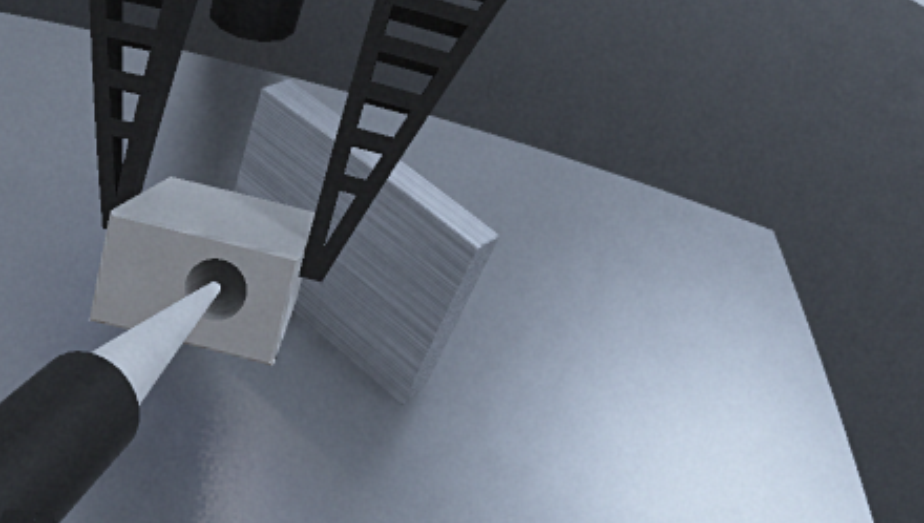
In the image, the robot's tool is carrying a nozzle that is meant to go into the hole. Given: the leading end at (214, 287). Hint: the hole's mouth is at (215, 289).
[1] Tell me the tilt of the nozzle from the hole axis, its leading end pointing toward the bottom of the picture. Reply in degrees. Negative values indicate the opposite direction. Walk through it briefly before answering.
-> Leading end at (214, 287)
50 mm back along its center line: (74, 417)
If it were straight, that would be at (145, 386)
The difference has a component of 32.0 px toward the bottom of the picture
At about 8.32 px/mm, that's 32.0 / 8.32 = 3.8 mm
Its back end leans asin(3.8 / 50) = 4° that way, so its leading end points toward the top of the picture
Answer: -4
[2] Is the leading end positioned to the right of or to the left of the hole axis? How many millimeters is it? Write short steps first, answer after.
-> Leading end at (214, 287), hole at (215, 289)
Gap along the axis ≈ 14.6 mm
Pushed straight in, it lands at (227, 269)
Its miss has a component of 13.6 px to the right
Scale that way ≈ 5.66 px/mm
Offset = 13.6 / 5.66 = 2.4 mm
Answer: 2.4 mm right
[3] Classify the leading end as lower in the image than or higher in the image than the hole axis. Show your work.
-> Leading end at (214, 287), hole at (215, 289)
Gap along the axis ≈ 14.6 mm
Pushed straight in, it lands at (227, 269)
Its miss has a component of 20.0 px toward the top of the picture
Scale that way ≈ 5.62 px/mm
Offset = 20.0 / 5.62 = 3.6 mm
Answer: higher
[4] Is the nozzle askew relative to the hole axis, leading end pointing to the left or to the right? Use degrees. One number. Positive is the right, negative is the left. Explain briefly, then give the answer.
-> Leading end at (214, 287)
50 mm back along its center line: (74, 417)
If it were straight, that would be at (145, 386)
The difference has a component of 76.7 px to the left
At about 8.29 px/mm, that's 76.7 / 8.29 = 9.3 mm
Its back end leans asin(9.3 / 50) = 11° that way, so its leading end points to the right
Answer: +11
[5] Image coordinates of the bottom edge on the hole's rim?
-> (217, 320)
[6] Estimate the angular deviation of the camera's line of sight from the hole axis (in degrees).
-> 16
